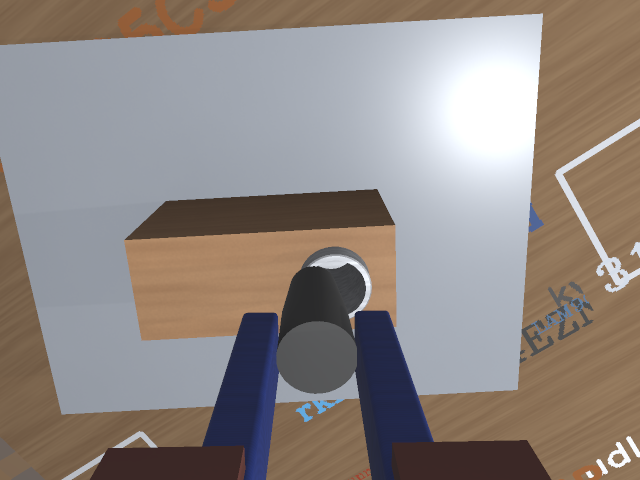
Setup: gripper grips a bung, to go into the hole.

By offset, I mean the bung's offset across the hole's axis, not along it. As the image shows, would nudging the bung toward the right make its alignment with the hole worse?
No
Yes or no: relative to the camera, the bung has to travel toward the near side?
No
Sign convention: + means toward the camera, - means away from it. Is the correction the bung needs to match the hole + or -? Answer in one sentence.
The correction is -.
